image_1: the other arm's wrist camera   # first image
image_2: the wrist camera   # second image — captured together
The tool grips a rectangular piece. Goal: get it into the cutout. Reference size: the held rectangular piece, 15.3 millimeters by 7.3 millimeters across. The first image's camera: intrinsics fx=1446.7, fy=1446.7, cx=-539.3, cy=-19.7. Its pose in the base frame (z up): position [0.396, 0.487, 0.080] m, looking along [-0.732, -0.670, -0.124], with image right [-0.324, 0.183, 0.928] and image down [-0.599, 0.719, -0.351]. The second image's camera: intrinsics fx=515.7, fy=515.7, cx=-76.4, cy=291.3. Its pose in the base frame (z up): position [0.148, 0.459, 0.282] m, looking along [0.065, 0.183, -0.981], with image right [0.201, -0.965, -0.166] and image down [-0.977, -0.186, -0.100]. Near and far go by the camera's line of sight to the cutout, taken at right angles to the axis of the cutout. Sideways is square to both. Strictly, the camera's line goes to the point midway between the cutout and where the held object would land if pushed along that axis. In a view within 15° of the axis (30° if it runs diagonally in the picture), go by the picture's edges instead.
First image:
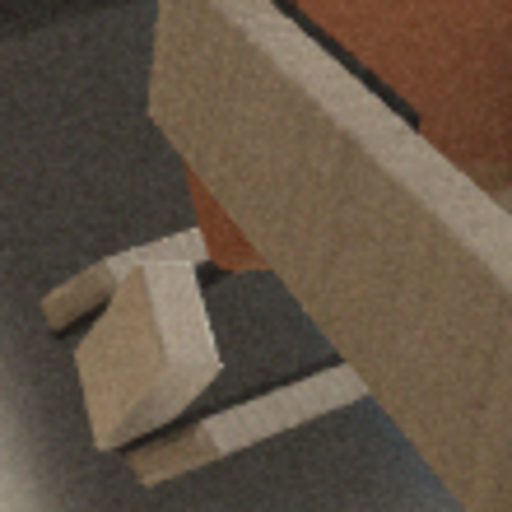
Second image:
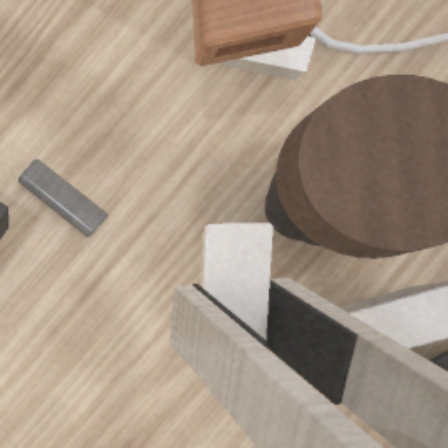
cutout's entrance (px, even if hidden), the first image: (272, 157)
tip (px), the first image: (179, 313)
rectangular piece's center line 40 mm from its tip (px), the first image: (110, 397)
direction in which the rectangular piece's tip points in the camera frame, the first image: [-0.14, -0.53, -0.84]
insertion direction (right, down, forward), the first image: [-0.10, -0.44, -0.89]
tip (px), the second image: (237, 224)
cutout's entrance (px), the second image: (249, 47)
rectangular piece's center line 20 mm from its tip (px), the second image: (232, 297)
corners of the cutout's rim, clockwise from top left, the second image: (218, 49), (289, 33), (281, 45), (214, 59)
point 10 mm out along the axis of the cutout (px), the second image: (251, 84)
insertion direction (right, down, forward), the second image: [-0.09, -0.99, -0.06]
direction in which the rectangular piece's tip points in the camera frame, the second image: [0.02, -1.00, -0.06]
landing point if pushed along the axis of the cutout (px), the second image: (227, 46)
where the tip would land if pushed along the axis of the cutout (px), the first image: (329, 207)
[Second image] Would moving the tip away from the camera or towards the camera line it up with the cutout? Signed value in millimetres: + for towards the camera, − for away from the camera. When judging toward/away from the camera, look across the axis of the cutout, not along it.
-5
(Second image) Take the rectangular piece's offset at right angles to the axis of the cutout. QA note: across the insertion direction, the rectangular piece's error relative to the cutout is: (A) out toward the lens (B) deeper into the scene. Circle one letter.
A
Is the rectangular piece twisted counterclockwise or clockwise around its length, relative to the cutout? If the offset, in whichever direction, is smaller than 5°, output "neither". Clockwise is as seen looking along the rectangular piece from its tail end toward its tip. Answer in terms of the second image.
neither
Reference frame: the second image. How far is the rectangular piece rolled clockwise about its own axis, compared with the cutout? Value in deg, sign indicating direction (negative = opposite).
-0.4
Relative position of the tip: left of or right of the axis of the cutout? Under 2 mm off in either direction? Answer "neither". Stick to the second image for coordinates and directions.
left
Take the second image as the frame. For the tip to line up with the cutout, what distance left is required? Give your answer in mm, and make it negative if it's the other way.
-5
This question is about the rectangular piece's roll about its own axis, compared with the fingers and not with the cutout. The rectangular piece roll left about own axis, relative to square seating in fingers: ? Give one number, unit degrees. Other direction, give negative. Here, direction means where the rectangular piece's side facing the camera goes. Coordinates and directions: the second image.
19.4
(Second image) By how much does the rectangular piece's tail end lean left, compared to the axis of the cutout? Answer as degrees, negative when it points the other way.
5.5
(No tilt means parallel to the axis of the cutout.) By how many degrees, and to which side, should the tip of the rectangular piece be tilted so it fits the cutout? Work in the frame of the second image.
5.5° to the left
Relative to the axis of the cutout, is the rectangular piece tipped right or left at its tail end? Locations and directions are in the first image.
right
